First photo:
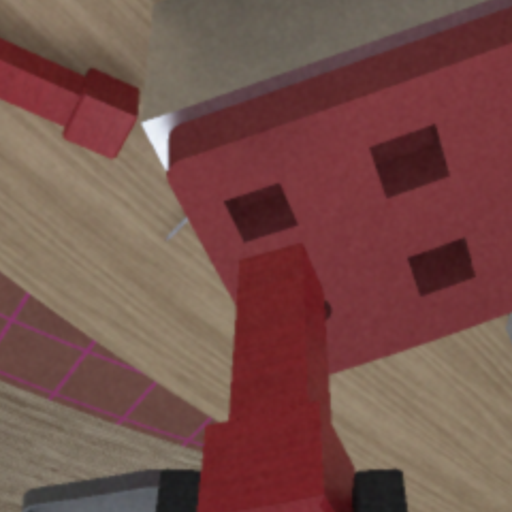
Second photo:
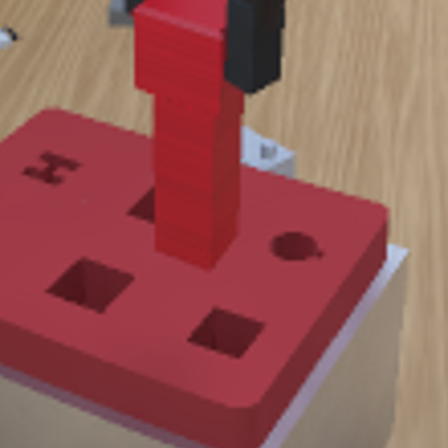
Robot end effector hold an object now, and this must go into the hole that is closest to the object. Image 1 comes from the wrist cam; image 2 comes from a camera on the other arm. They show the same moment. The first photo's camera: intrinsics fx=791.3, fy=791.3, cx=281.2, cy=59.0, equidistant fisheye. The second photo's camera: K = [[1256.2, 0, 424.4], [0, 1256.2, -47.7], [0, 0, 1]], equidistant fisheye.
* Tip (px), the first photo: x=282, y=275
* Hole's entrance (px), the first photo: x=261, y=213
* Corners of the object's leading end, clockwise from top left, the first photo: x=239, y=259, x=302, y=242, x=323, y=289, x=262, y=306
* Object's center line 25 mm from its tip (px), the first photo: x=282, y=362
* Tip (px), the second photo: x=197, y=242
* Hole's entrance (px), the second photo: x=226, y=332
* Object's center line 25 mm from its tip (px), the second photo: x=198, y=154
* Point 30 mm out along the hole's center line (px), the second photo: x=224, y=230
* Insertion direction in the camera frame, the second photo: [-0.07, 0.91, 0.40]
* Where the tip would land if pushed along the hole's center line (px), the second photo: x=200, y=341
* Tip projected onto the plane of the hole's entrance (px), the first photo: x=268, y=191
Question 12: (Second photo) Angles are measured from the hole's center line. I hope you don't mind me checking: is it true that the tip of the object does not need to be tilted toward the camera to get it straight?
No
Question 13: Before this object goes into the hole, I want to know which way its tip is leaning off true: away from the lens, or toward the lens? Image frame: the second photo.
Away from the lens
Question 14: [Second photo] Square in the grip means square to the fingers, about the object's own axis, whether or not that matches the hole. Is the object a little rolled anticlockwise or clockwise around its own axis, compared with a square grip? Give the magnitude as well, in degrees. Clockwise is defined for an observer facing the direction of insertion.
Anticlockwise, 20 deg
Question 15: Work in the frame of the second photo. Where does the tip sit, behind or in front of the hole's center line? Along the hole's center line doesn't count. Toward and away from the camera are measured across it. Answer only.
In front
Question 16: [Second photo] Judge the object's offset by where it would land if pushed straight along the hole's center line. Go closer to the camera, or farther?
Farther.
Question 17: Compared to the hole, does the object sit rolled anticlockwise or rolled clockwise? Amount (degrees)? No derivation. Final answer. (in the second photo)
Anticlockwise, 1 deg
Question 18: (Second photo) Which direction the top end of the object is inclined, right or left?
It is inclined to the right.
